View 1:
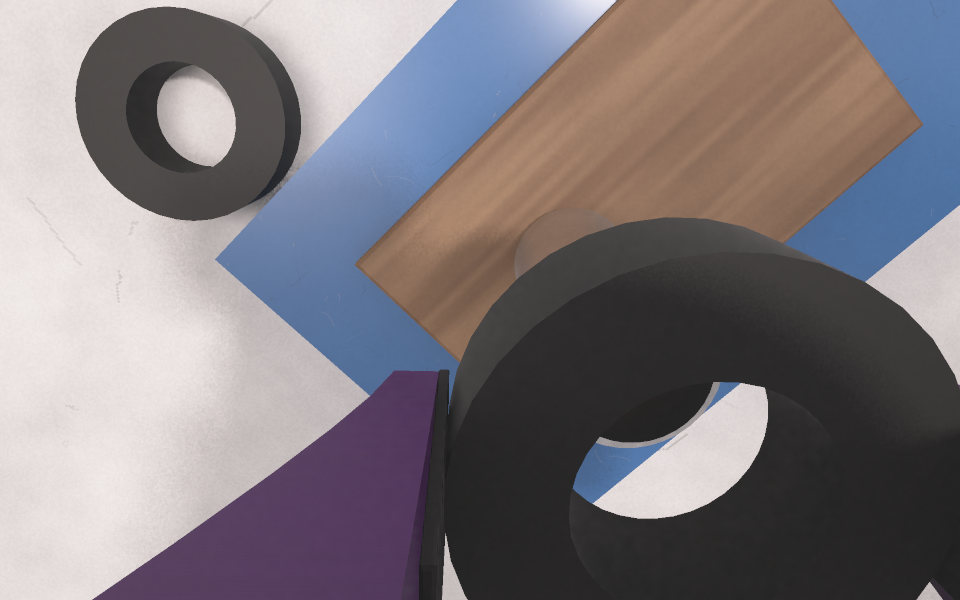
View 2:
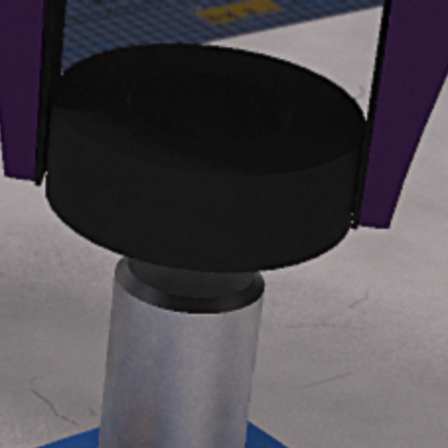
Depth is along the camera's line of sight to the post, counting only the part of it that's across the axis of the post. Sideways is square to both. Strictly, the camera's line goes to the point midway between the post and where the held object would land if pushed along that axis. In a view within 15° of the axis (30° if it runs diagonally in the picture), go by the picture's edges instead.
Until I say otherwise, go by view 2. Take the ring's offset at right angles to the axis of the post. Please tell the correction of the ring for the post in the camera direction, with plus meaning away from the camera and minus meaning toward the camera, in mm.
-2.0 mm

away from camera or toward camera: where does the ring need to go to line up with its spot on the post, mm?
toward camera, 2.0 mm
